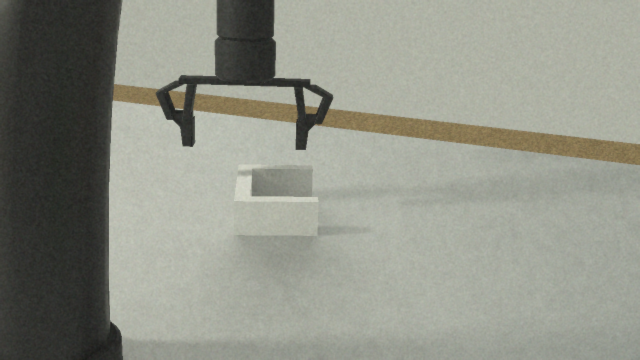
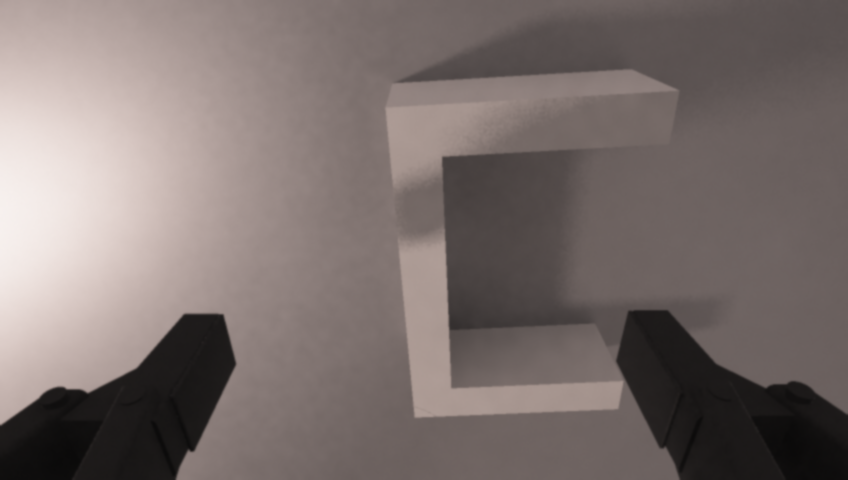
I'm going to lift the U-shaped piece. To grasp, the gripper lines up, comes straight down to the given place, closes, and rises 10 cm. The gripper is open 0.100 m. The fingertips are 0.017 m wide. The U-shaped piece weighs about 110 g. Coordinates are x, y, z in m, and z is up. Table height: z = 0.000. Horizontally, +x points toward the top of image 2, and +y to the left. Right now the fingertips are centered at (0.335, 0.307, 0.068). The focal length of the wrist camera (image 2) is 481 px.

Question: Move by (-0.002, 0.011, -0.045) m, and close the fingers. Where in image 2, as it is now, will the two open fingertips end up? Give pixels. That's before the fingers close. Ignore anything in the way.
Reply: (246, 257) and (539, 255)

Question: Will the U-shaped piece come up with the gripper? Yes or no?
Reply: Yes

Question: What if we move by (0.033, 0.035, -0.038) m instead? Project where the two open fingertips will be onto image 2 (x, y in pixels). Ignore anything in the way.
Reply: (132, 166) and (475, 163)

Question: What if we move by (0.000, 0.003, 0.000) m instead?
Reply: (219, 339) and (610, 336)

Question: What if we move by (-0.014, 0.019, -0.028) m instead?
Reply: (211, 314) and (522, 312)

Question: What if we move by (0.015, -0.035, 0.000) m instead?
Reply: (365, 291) and (780, 287)

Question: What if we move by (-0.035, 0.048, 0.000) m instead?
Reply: (88, 432) and (433, 429)

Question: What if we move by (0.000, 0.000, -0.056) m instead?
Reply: (285, 236) and (564, 233)

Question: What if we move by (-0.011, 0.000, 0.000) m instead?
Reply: (238, 371) and (613, 368)
